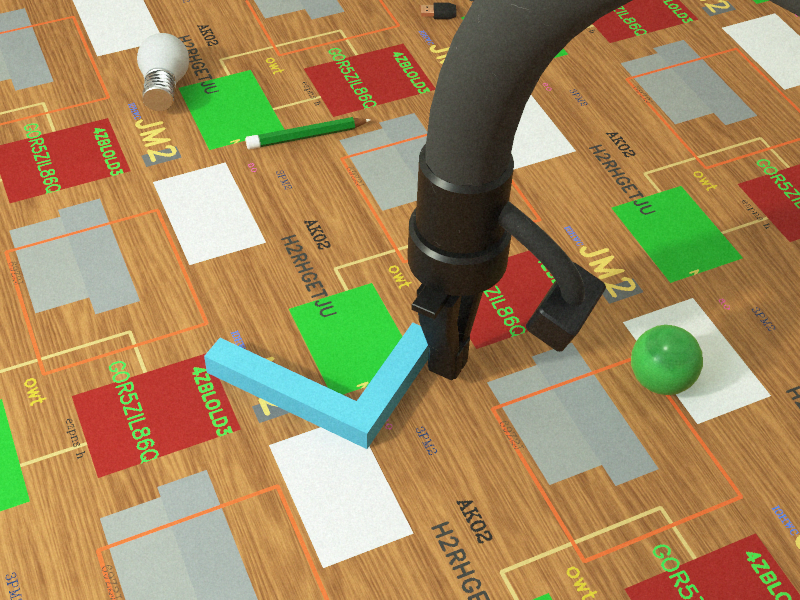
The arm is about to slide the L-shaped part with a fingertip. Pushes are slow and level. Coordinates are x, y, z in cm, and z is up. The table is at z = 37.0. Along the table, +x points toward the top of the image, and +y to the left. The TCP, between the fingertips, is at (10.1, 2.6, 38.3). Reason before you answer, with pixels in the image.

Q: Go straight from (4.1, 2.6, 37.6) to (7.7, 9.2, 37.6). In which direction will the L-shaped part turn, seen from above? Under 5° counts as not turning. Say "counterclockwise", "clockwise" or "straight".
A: Center of mass: (332, 385)
Path: (449, 443) to (349, 396)
Looking along the push, its line passes 0.1 cm left of the center of mass.
That leaves almost no lever to turn it.
Answer: straight
